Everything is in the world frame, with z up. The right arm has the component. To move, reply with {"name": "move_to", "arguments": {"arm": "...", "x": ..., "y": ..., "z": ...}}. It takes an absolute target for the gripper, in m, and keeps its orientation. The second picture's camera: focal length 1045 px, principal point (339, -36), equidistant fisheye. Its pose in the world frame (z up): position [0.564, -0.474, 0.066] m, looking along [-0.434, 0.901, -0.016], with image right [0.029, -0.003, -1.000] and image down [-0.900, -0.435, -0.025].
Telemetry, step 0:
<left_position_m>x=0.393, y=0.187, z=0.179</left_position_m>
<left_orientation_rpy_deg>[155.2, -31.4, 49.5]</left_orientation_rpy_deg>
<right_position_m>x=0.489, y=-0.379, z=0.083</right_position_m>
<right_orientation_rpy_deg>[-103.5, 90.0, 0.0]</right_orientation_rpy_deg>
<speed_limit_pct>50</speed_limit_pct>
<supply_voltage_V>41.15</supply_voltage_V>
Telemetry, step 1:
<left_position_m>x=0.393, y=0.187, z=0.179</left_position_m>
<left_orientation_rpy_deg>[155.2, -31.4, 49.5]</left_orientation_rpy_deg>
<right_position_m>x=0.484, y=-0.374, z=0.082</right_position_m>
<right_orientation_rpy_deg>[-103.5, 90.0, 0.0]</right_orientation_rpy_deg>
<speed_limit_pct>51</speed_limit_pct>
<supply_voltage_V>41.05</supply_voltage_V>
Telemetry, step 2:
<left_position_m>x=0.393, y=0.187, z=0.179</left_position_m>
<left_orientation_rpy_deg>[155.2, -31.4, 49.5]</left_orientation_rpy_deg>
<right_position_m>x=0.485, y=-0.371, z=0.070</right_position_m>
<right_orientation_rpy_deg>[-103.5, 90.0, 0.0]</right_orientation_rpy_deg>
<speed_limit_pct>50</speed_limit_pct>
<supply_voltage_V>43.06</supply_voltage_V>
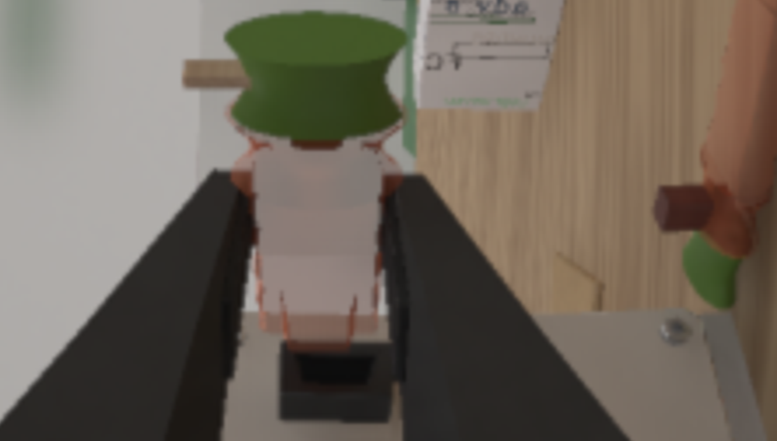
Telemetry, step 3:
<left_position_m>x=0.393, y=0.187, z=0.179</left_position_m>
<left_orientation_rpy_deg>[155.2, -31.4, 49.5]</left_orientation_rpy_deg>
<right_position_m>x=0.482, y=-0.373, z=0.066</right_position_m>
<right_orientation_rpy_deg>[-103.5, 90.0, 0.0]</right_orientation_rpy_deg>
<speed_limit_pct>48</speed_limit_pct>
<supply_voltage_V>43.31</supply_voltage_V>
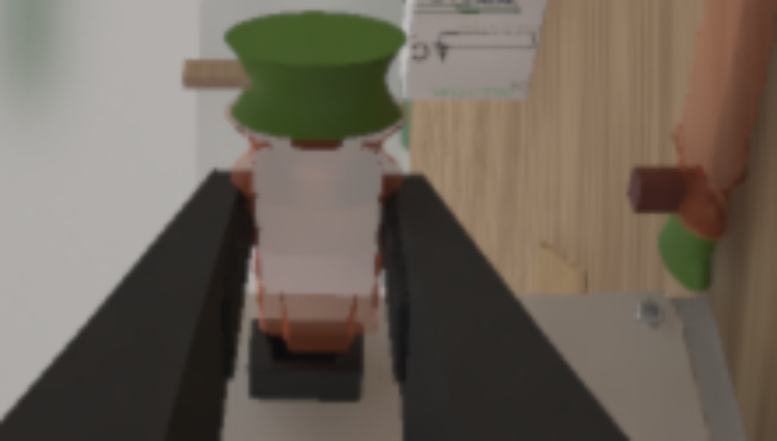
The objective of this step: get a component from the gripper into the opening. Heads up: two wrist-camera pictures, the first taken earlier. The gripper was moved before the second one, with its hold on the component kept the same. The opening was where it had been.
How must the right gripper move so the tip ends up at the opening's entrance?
{"name": "move_to", "arguments": {"arm": "right", "x": 0.481, "y": -0.373, "z": 0.068}}
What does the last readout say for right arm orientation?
[-103.5, 90.0, 0.0]
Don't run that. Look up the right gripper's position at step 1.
x=0.484, y=-0.374, z=0.082
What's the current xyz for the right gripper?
x=0.482, y=-0.373, z=0.066
